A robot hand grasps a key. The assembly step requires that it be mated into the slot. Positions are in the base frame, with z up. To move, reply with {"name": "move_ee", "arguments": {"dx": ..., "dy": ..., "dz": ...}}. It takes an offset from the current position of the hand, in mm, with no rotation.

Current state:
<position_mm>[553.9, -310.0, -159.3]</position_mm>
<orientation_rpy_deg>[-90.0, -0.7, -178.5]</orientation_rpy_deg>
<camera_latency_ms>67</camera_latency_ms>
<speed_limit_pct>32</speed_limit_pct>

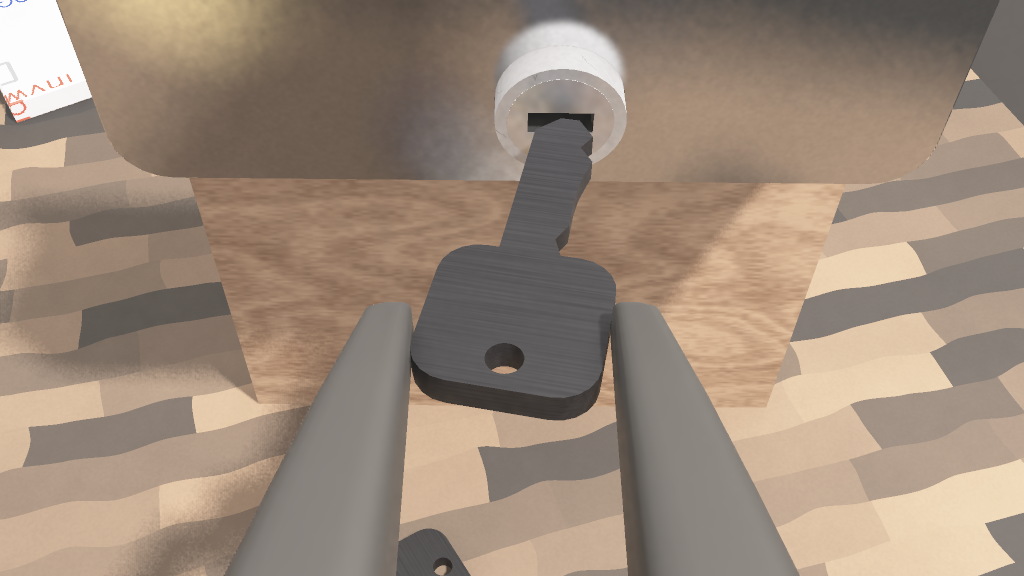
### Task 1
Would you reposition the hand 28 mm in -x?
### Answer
{"name": "move_ee", "arguments": {"dx": -28.0, "dy": 0.0, "dz": 0.0}}
